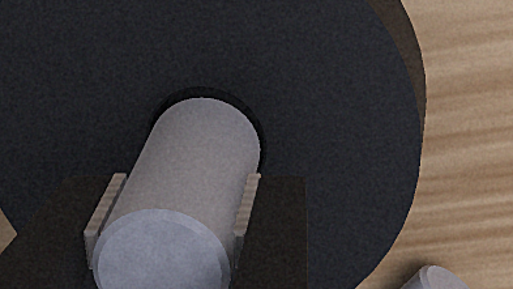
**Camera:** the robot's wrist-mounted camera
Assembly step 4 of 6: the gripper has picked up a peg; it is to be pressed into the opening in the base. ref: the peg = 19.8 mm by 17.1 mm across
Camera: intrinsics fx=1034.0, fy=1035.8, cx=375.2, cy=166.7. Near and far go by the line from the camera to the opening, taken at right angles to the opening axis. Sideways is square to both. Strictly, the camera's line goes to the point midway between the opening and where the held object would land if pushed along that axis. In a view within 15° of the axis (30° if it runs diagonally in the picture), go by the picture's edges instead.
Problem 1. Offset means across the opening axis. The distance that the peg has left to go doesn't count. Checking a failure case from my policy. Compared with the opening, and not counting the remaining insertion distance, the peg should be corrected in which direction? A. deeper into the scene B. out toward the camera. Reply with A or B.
A
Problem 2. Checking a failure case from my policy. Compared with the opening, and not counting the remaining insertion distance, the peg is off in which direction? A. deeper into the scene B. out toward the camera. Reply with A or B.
B
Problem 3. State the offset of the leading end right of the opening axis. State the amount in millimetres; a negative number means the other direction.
+0.2
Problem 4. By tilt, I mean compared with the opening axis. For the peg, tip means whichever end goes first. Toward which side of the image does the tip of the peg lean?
Left
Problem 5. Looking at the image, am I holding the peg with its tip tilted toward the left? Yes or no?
Yes
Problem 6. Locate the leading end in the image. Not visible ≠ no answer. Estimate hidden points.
(206, 146)
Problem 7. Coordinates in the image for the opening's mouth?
(205, 144)
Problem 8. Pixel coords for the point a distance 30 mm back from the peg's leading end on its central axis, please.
(172, 240)
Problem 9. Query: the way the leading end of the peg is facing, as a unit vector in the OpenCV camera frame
[0.00, -0.43, 0.90]
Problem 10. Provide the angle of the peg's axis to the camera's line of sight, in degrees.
26°
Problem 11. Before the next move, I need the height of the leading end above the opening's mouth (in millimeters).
8.7 mm
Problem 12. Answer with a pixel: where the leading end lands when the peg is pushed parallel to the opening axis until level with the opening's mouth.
(218, 126)
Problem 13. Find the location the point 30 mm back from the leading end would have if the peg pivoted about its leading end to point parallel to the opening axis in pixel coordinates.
(152, 234)
